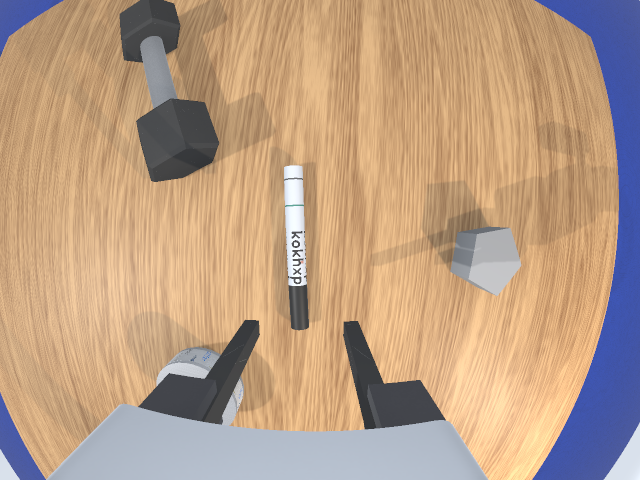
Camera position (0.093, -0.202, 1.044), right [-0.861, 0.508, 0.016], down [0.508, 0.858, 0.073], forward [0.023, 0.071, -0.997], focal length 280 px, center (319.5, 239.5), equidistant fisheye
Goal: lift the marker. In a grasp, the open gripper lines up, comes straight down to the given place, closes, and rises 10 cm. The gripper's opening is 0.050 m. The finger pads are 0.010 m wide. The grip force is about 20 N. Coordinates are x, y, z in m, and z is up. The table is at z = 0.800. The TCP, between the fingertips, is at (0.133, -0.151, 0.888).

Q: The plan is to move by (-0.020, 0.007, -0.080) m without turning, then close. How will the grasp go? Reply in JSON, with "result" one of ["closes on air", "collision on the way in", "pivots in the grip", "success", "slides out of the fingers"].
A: {"result": "collision on the way in"}

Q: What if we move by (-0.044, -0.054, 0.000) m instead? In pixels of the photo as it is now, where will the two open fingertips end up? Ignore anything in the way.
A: (273, 211) and (363, 211)

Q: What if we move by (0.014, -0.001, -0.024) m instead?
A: (249, 322) and (321, 324)

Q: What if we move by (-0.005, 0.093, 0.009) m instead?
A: (343, 433) and (414, 427)

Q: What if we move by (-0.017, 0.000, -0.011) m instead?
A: (285, 308) and (365, 308)

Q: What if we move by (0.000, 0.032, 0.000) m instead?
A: (287, 367) and (367, 366)

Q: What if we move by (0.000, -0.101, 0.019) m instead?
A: (160, 179) and (245, 174)

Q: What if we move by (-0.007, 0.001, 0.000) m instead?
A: (270, 324) and (354, 324)

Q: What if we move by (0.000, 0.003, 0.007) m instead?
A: (259, 335) and (346, 336)
